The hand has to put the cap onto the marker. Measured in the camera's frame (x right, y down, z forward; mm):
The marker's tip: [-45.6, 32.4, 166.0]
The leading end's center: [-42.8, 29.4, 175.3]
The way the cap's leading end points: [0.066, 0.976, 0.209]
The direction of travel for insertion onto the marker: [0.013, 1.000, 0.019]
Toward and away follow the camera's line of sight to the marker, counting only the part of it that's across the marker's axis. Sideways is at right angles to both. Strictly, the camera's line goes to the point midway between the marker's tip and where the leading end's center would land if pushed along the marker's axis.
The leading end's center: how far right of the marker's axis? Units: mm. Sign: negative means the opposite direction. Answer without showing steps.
5.2

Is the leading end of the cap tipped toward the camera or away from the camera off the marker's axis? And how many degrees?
Away, 10°

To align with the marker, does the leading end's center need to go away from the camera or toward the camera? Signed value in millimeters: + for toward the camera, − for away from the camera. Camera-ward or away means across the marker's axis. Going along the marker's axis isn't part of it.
8.3

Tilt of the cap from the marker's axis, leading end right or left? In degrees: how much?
Right, 6°
